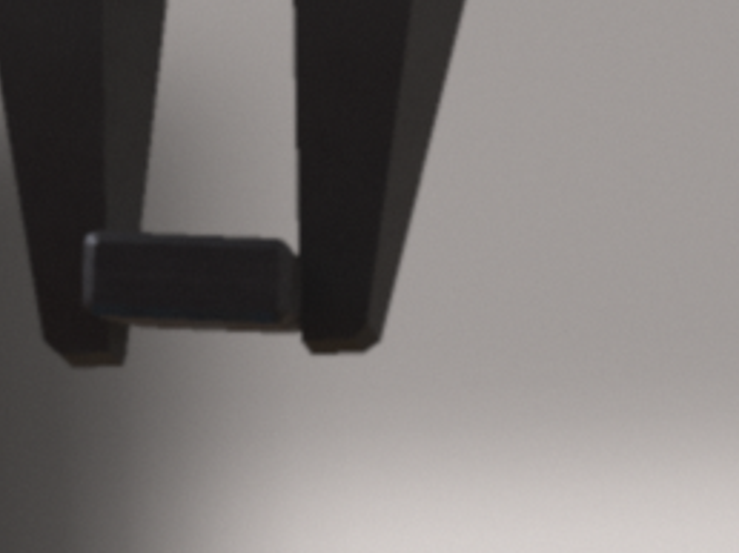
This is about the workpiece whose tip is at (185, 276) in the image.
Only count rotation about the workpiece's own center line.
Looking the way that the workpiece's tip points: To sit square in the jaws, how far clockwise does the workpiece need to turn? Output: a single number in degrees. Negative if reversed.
5
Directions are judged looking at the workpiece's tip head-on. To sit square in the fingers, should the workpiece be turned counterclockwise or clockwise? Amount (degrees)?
5 deg counterclockwise
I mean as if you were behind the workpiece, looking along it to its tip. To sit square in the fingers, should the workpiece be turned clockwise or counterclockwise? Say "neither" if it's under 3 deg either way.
Clockwise
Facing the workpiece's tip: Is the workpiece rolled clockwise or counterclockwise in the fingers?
Clockwise
